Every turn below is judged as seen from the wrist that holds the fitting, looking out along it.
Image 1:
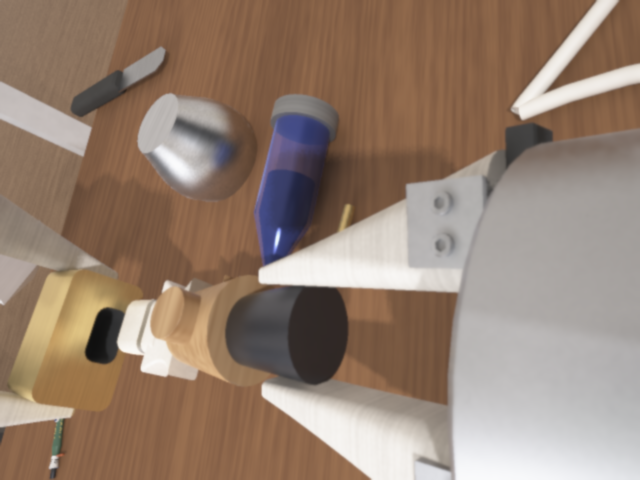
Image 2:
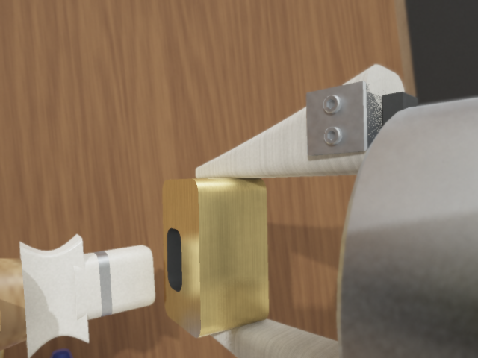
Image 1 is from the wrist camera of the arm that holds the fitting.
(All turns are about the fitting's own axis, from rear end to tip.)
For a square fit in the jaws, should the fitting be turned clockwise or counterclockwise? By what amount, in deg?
Counterclockwise, 22 degrees
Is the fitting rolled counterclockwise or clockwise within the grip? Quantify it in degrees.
Clockwise, 22 degrees
